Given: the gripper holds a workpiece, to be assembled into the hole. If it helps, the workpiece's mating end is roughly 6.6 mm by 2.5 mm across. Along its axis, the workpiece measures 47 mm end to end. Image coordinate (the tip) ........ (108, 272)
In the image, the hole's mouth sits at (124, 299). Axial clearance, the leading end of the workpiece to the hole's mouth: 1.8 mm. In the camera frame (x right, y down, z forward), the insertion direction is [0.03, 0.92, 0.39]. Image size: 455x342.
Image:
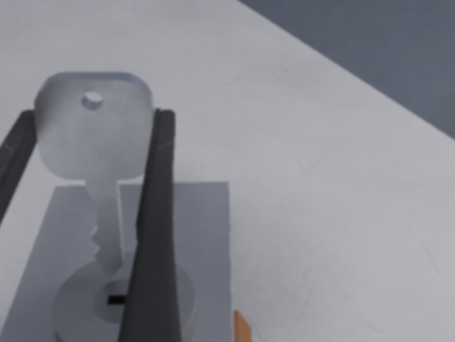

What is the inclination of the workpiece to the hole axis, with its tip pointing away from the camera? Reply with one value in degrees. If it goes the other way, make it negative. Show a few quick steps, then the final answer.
Tip at (108, 272)
30 mm back along its center line: (98, 152)
If it were straight, that would be at (94, 151)
The difference has a component of 2.1 px nearer to the camera
At about 2.73 px/mm, that's 2.1 / 2.73 = 0.8 mm
Its tail end leans asin(0.8 / 30) = 2° that way, so its tip points further from the camera
Answer: +2

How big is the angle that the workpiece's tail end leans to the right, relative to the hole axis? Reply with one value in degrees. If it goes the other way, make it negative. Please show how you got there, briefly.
Tip at (108, 272)
30 mm back along its center line: (98, 152)
If it were straight, that would be at (94, 151)
The difference has a component of 4.0 px to the right
At about 5.24 px/mm, that's 4.0 / 5.24 = 0.8 mm
Its tail end leans asin(0.8 / 30) = 2° that way, so its tip points to the left
Answer: +2

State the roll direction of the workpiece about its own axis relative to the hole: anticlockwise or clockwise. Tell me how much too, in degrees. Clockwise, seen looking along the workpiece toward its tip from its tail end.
0 degrees

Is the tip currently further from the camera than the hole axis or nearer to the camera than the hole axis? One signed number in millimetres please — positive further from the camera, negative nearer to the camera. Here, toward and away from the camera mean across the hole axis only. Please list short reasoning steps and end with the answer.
Tip at (108, 272), hole at (124, 299)
Gap along the axis ≈ 1.8 mm
Pushed straight in, it lands at (109, 278)
Its miss has a component of 23.4 px further from the camera
Scale that way ≈ 3.41 px/mm
Offset = 23.4 / 3.41 = 6.9 mm
Answer: +6.9

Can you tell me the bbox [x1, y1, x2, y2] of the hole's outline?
[106, 294, 141, 305]

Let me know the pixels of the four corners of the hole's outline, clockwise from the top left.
(108, 295), (141, 294), (140, 304), (106, 305)

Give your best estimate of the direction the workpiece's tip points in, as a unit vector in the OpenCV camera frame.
[0.00, 0.91, 0.41]

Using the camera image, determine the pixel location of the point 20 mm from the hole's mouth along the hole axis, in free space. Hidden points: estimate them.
(115, 220)

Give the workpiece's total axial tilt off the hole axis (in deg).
2 degrees
